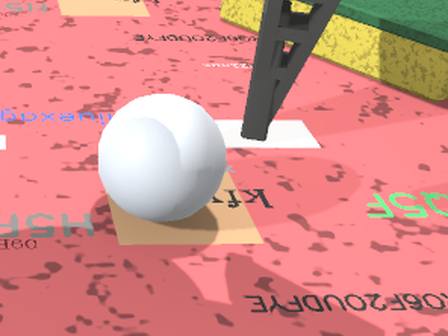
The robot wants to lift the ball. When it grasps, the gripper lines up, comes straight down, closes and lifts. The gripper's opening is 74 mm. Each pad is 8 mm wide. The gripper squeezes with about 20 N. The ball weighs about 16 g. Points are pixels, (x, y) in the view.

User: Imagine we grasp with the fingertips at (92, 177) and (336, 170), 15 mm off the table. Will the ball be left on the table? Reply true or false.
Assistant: false
